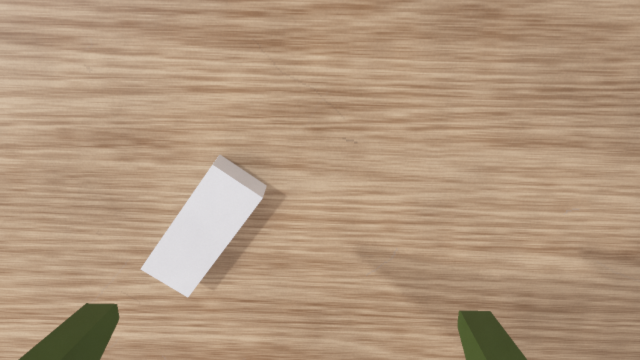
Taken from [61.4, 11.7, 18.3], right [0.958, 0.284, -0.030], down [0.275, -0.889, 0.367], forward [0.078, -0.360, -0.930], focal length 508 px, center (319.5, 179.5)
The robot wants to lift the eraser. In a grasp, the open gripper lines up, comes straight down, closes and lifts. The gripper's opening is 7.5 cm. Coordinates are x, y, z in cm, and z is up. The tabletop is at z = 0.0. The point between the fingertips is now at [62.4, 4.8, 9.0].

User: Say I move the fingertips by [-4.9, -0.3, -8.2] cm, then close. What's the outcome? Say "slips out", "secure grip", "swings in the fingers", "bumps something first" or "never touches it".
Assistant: never touches it
